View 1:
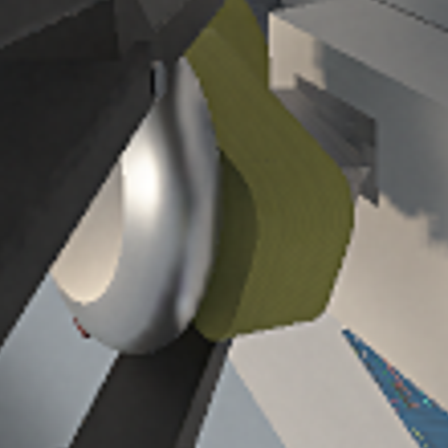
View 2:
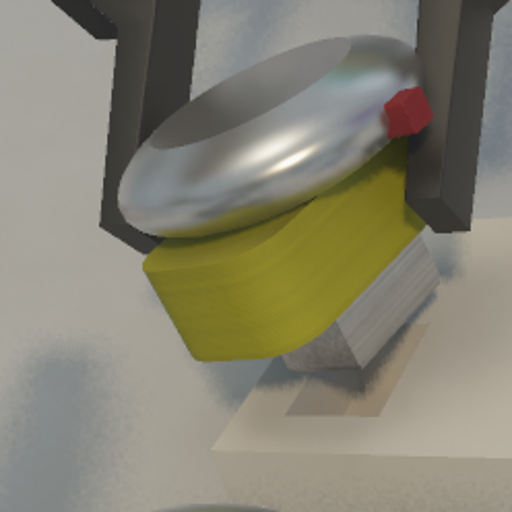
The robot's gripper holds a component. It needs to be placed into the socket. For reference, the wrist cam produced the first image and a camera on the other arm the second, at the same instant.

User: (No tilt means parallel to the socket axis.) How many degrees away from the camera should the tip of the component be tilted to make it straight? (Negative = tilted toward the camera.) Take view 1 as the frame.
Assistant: -6°

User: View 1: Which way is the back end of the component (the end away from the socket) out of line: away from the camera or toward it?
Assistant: Toward it

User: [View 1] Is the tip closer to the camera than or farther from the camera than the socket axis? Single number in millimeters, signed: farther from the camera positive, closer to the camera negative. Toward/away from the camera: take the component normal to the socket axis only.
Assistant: -3

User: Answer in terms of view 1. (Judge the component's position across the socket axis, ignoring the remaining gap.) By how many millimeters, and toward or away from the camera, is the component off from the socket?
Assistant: 3 mm toward the camera.

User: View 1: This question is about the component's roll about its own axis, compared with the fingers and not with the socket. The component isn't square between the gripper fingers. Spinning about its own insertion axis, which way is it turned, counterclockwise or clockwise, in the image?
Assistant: clockwise

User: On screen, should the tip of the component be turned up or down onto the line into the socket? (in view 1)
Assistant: up

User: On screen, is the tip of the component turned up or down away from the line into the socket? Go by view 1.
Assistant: down

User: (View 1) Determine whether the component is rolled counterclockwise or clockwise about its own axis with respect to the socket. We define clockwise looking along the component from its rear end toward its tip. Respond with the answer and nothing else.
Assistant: Clockwise

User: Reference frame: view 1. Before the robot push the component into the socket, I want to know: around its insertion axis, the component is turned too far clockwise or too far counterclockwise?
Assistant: Too far clockwise

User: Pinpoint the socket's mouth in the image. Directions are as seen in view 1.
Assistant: (335, 138)

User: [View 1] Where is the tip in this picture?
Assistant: (321, 162)

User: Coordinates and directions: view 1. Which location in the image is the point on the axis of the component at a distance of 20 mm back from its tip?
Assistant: (223, 171)

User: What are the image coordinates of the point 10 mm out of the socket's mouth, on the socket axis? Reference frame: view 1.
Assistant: (289, 151)

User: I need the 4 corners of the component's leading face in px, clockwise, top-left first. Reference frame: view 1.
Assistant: (298, 89), (369, 166), (344, 237), (277, 157)

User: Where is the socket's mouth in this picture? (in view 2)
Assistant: (359, 368)

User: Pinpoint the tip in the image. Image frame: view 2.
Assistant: (368, 327)

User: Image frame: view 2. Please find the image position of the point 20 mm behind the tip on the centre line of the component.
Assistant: (318, 229)

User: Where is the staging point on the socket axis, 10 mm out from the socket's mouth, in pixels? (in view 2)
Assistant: (345, 319)

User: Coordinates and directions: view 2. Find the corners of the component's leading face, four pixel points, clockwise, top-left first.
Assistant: (373, 290), (439, 283), (362, 368), (295, 372)

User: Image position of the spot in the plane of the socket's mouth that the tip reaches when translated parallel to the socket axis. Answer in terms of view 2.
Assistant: (375, 355)

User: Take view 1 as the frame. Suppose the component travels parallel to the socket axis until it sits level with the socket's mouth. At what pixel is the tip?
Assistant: (347, 153)

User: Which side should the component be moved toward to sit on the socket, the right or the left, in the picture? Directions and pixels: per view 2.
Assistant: left

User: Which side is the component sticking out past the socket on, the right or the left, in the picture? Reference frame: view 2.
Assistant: right
